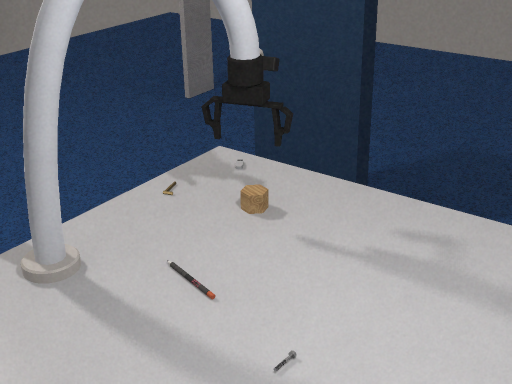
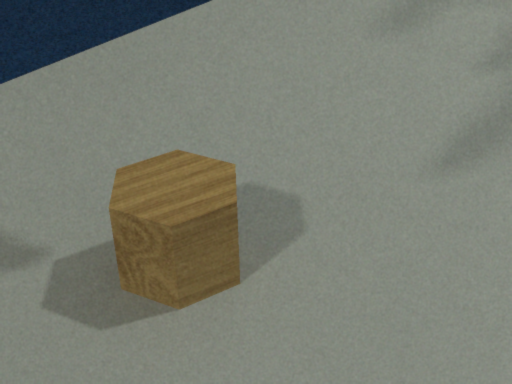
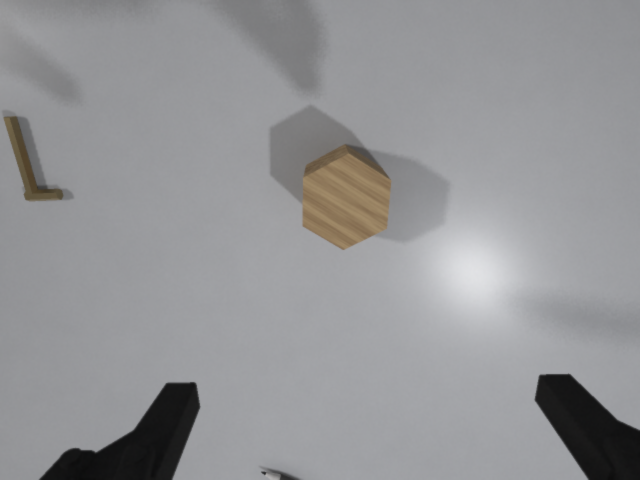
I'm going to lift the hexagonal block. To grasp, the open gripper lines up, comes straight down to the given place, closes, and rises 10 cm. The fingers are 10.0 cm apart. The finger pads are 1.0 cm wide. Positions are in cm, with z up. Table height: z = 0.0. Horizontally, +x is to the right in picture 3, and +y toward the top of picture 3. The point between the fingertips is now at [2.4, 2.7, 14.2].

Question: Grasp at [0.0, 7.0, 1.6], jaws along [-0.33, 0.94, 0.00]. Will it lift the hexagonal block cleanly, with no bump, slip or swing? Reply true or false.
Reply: false
